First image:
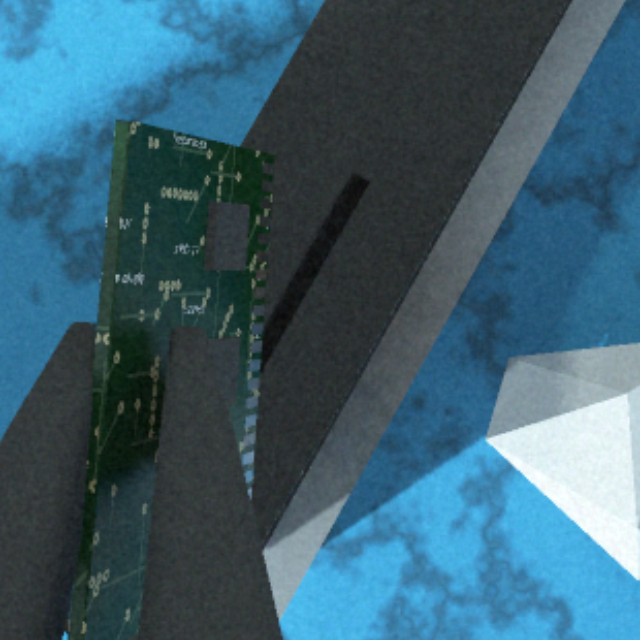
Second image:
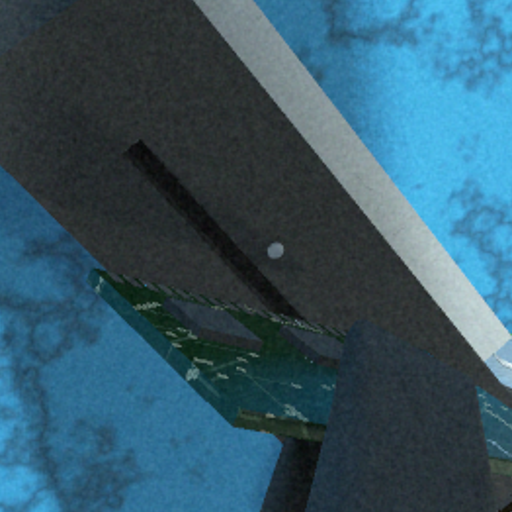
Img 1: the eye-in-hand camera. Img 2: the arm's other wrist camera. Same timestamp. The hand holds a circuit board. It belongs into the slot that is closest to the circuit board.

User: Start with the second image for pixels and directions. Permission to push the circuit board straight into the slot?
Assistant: No. Tilt the circuit board's rear end 10.7 degrees left and 5.2 degrees to the far side, pivoting on its leading end. Turn it 27.1 degrees clockwise, as seen from its rear end. Then guide it straight in.
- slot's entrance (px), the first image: x=266, y=343
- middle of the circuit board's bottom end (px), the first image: x=255, y=355
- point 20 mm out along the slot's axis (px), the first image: x=239, y=363
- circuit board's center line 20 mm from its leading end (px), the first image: x=186, y=367
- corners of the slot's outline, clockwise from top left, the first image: x=352, y=172, x=369, y=182, x=176, y=520, x=159, y=509
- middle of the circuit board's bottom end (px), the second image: x=270, y=318
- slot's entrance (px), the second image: x=247, y=272
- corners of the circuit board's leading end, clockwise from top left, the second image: x=94, y=267, x=421, y=349, x=417, y=361, x=88, y=281
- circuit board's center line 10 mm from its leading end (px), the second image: x=308, y=348
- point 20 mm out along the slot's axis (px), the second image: x=297, y=357
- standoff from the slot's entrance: 1.08 cm
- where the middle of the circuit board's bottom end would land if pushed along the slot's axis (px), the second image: x=244, y=274
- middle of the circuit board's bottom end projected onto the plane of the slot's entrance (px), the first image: x=268, y=345
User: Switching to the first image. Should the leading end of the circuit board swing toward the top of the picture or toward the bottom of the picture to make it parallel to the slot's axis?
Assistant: up
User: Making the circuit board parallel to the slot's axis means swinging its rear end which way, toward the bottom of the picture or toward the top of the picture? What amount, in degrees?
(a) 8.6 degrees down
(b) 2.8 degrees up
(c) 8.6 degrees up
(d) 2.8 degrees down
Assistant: d
